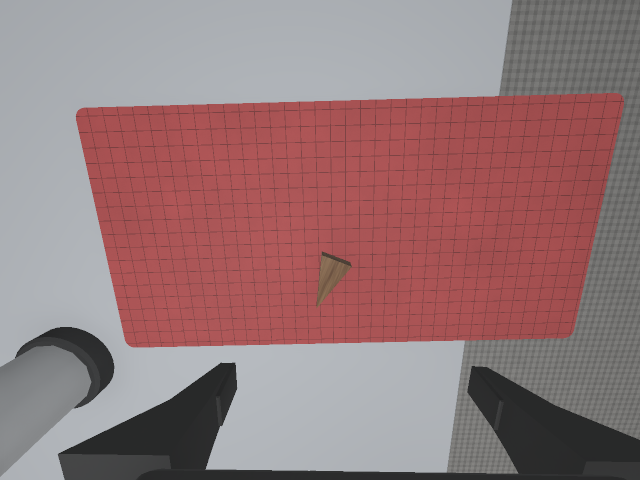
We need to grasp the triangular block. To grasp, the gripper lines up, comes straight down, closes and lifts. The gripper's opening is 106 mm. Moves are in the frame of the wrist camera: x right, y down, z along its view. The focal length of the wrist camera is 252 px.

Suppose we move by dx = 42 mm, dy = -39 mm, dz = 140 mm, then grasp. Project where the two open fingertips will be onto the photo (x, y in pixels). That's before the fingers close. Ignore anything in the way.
(324, 262) and (429, 264)

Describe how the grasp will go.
A finger hits the triangular block on the way in.

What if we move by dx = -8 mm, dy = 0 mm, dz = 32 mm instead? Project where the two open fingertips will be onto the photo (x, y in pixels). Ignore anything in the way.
(241, 345) and (423, 348)

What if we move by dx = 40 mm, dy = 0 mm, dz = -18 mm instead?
(324, 400) and (599, 404)
